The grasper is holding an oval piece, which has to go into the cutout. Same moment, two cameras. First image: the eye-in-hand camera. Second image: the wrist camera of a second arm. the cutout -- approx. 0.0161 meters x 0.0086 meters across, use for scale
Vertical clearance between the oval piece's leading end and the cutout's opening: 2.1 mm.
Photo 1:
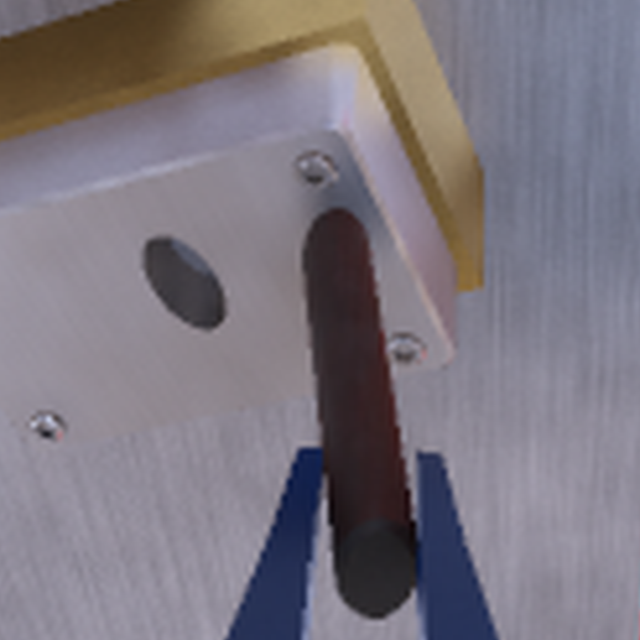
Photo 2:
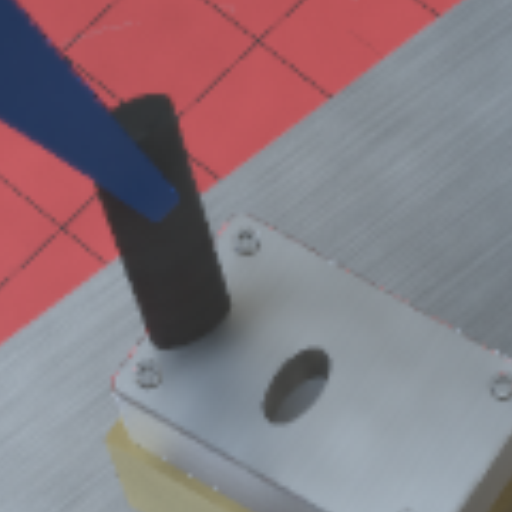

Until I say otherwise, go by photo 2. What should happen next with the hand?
Swing the oval piece's rear end 3 degrees right and 10 degrees toward the camera, pivoting on its leading end. Roll it 22 degrees counterclockwise, as seen from its rear end. Shift the oval piece 0.015 m right and 0.014 m toward the camera. Then guide it straight in.
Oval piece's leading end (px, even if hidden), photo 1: [335, 254]
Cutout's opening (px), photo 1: [185, 284]
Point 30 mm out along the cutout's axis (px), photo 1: [135, 477]
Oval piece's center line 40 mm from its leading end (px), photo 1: [374, 544]
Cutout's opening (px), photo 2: [296, 386]
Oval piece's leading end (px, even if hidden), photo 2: [192, 324]
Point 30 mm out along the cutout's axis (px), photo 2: [278, 282]
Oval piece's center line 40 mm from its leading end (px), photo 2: [131, 138]
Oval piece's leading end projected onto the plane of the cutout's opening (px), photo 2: [193, 331]
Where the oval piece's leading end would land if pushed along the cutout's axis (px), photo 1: [337, 242]
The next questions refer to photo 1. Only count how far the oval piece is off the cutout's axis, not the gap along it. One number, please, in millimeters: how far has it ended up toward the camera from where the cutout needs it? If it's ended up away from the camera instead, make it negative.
+11 mm
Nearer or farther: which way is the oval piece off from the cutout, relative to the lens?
Nearer
